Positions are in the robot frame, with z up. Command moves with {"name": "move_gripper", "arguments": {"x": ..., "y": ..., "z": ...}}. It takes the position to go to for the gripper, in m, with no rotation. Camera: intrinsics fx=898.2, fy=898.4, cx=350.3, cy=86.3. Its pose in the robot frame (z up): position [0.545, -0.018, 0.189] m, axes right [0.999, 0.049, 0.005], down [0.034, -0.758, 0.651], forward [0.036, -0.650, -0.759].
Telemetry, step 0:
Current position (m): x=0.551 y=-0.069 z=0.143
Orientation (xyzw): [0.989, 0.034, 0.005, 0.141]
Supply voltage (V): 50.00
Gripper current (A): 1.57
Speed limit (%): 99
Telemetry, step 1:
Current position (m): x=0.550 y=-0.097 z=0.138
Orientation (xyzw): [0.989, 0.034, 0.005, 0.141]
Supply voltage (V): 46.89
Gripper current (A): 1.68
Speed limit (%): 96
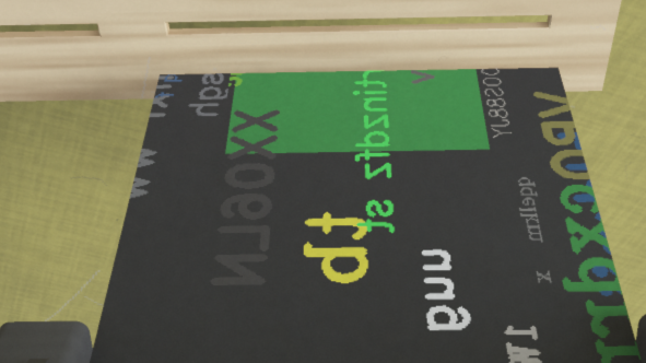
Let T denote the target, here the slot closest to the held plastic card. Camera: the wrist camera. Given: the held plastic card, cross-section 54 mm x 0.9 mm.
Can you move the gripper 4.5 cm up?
{"name": "move_gripper", "arguments": {"x": 0.550, "y": -0.097, "z": 0.183}}

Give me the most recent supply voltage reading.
46.89 V
